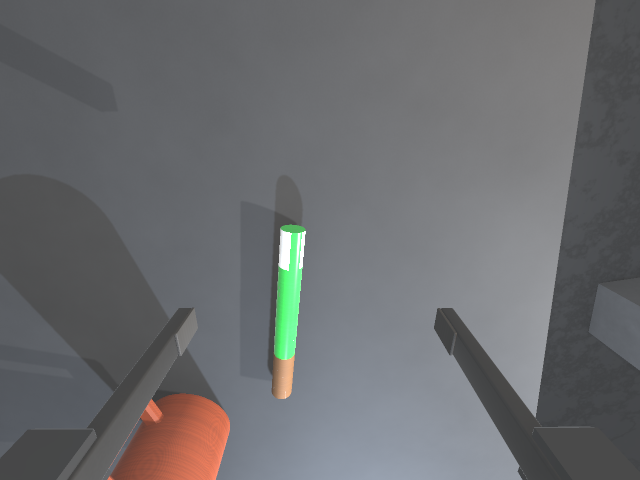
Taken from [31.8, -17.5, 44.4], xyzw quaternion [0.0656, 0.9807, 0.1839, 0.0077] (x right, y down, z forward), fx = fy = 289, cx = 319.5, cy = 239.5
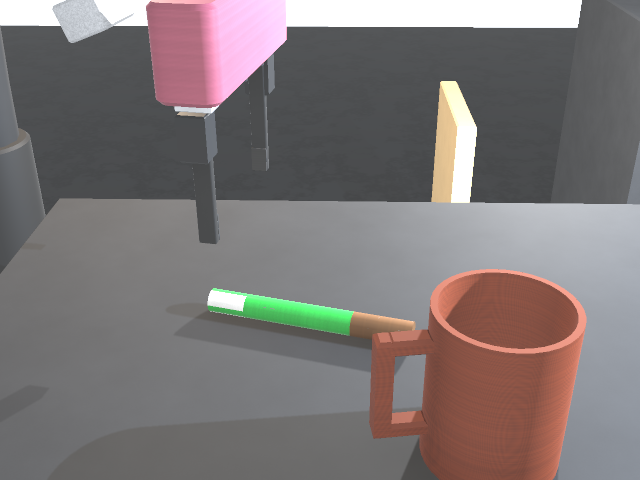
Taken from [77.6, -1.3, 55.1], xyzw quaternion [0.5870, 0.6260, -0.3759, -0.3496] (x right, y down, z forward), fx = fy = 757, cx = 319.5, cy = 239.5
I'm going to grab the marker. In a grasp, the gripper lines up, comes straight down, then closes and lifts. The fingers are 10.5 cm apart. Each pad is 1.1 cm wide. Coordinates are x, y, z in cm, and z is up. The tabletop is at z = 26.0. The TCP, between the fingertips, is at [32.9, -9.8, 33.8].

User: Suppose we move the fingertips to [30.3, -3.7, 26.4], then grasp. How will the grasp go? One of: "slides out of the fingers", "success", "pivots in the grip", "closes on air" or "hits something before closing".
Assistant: hits something before closing

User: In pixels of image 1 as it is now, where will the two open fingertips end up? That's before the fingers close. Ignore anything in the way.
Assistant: [291, 320] and [431, 320]
